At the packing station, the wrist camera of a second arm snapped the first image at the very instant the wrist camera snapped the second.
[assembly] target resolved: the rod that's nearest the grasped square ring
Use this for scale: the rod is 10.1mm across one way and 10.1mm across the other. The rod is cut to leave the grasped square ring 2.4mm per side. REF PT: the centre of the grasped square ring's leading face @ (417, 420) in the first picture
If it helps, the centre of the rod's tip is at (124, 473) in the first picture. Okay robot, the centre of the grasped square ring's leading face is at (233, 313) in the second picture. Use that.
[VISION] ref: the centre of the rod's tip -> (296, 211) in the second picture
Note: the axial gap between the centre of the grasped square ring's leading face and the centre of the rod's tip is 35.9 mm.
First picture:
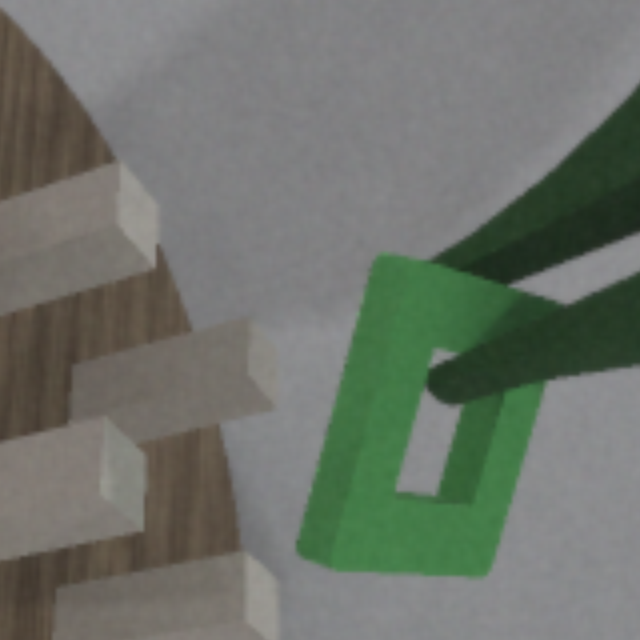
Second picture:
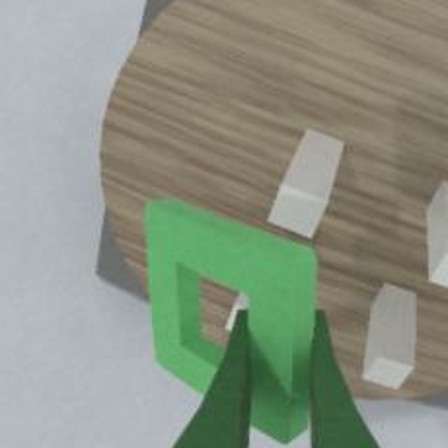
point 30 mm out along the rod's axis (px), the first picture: (371, 416)
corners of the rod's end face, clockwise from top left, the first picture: (104, 415), (146, 455), (143, 530), (100, 493)
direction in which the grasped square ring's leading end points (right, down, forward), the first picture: [-0.66, -0.28, 0.69]
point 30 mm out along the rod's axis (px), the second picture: (260, 308)
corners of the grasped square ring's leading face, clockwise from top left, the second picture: (167, 195), (319, 249), (309, 433), (175, 353)
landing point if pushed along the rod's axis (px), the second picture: (285, 195)
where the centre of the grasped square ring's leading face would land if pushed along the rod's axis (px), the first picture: (110, 490)
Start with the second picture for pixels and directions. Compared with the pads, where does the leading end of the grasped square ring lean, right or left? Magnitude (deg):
right, 40 deg
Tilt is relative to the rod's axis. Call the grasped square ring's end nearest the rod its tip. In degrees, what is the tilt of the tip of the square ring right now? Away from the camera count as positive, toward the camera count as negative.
+3°
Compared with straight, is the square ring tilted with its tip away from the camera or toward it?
It's tilted with its tip away from the camera.
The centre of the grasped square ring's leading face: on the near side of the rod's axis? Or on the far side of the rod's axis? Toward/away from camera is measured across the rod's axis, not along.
near side
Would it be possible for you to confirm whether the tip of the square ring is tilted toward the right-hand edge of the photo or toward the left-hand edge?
It is tilted toward the right-hand edge.
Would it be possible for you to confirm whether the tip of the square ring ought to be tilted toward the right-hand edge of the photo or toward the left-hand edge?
It ought to be tilted toward the left-hand edge.
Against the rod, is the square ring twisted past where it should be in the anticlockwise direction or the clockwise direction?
anticlockwise
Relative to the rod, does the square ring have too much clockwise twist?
No.
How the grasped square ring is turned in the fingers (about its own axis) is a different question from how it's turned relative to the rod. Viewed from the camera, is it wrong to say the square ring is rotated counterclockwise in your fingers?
Yes
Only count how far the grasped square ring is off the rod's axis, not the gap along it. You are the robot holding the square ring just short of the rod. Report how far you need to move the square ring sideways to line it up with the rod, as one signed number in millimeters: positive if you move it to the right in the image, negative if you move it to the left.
+3.5 mm
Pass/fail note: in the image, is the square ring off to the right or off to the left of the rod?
Off to the left
